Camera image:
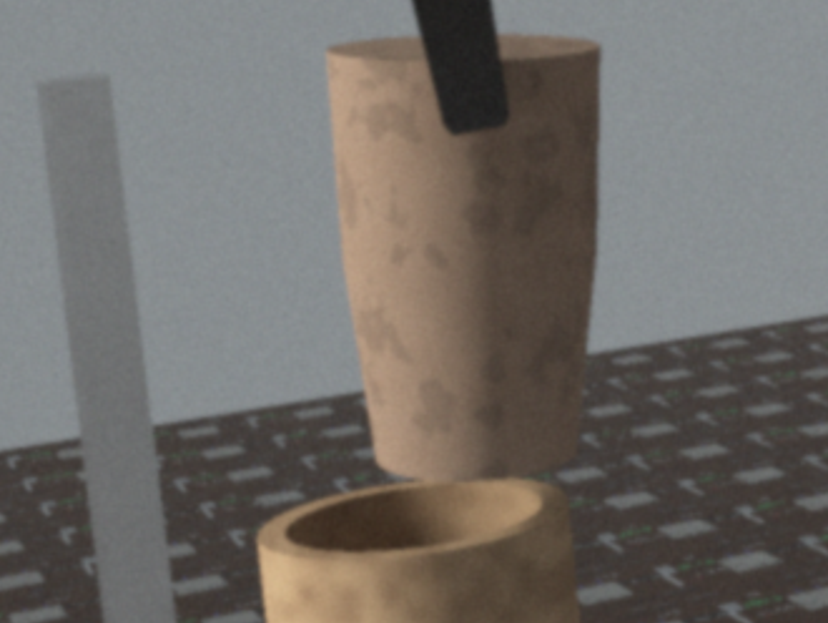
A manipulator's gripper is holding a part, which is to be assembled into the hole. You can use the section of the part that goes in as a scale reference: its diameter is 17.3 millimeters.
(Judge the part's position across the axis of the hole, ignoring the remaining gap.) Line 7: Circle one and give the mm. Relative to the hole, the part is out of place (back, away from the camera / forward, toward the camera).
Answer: Forward, toward the camera, 3.8 mm

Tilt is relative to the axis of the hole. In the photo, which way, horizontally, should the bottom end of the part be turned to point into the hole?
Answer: Right

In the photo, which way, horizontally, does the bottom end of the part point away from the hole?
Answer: Left

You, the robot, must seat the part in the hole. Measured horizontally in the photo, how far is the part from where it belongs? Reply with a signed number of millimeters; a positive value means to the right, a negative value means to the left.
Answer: +4.8 mm

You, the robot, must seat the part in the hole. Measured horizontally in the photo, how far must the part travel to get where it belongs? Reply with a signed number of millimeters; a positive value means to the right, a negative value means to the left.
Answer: -4.8 mm

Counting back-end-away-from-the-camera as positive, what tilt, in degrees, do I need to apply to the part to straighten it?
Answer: 3.4 degrees

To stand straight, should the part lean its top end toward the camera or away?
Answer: away
